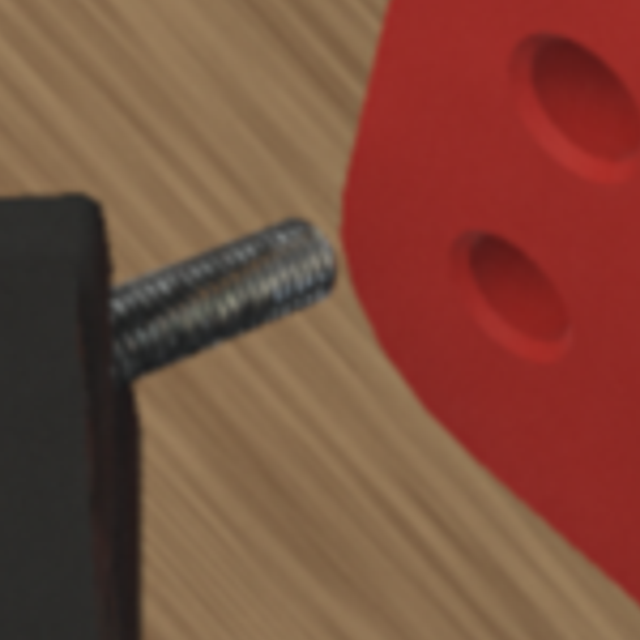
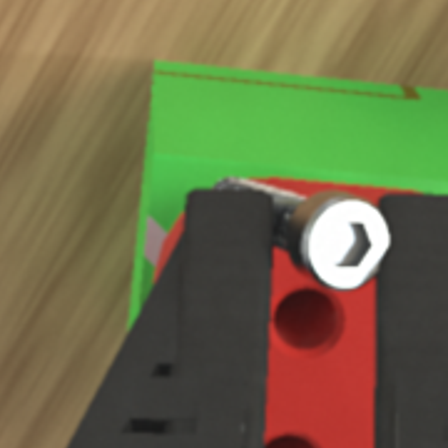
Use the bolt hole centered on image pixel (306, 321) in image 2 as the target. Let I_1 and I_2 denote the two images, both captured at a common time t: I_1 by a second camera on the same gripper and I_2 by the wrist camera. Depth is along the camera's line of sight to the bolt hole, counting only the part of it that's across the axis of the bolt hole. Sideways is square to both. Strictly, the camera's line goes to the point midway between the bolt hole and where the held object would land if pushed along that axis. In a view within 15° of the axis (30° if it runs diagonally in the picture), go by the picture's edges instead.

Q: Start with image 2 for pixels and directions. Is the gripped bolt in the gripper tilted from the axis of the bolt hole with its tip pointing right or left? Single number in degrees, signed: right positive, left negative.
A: -19

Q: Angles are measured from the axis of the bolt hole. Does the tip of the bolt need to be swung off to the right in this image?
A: Yes.

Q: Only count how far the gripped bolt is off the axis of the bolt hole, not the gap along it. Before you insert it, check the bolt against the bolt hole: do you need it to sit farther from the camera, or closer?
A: Farther

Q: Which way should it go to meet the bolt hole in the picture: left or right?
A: Right

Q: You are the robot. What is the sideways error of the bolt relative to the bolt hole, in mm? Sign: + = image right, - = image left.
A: -3.4 mm

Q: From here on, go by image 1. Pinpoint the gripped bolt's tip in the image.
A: (306, 259)

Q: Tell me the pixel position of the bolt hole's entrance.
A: (509, 296)

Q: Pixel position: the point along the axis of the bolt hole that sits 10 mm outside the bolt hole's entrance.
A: (369, 413)

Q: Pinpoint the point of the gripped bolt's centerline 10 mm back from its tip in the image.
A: (171, 314)

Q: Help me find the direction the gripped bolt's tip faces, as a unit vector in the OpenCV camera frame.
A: [0.76, -0.28, 0.59]

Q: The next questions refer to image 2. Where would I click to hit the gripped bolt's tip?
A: (229, 201)

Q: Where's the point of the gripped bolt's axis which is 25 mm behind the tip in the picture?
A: (345, 243)

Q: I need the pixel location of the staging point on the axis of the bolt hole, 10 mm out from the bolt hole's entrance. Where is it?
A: (317, 353)

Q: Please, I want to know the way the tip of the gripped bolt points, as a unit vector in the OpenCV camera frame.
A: [-0.42, -0.12, 0.90]

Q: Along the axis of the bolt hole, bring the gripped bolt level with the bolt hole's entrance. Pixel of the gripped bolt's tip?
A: (229, 199)

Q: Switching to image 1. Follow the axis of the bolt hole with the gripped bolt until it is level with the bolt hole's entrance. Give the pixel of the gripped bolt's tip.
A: (317, 250)
